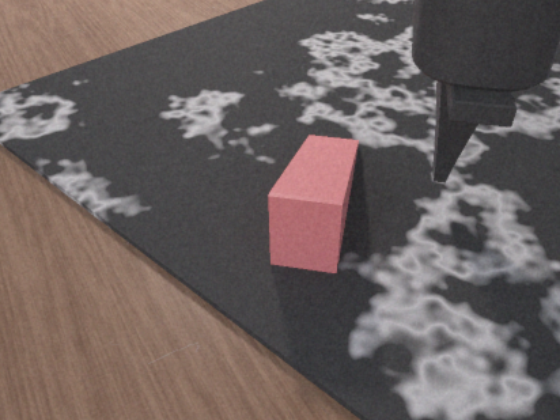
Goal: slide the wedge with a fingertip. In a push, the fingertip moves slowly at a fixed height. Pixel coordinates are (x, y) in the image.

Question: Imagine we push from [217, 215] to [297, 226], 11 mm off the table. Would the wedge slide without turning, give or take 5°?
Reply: No.
